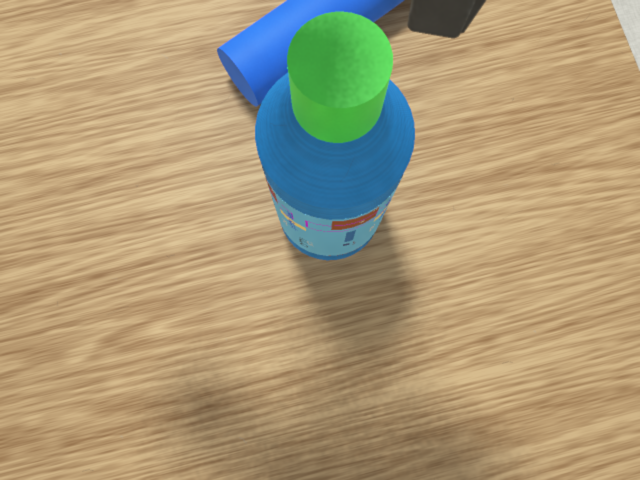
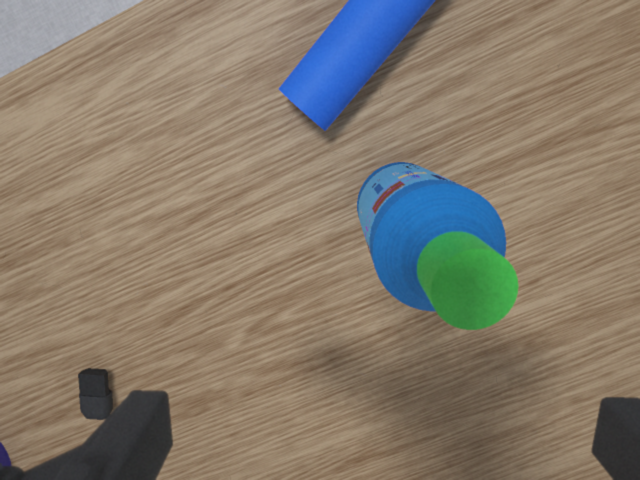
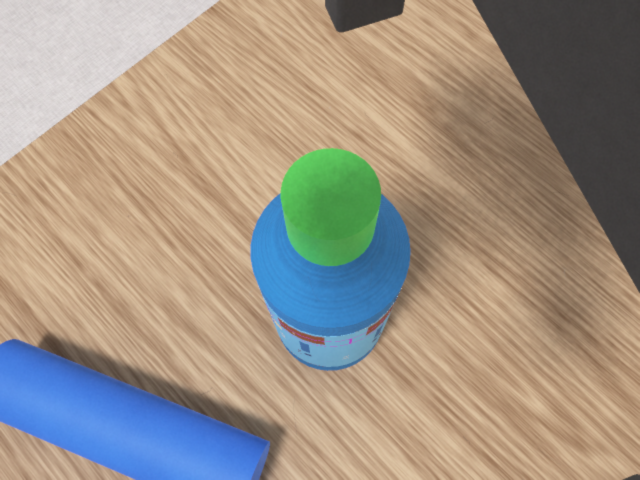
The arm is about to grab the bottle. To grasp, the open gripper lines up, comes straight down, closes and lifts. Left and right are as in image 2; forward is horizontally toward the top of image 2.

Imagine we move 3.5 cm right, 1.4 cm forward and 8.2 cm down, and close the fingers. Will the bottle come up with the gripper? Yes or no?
Yes

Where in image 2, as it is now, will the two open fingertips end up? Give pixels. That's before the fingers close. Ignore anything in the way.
(326, 256) and (568, 258)

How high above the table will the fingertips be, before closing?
12.1 cm

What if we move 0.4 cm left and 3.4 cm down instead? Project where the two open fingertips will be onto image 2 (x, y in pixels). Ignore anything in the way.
(196, 346) and (515, 350)

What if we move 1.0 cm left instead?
(130, 418) and (551, 424)

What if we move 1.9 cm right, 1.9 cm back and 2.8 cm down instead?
(272, 412) and (593, 417)
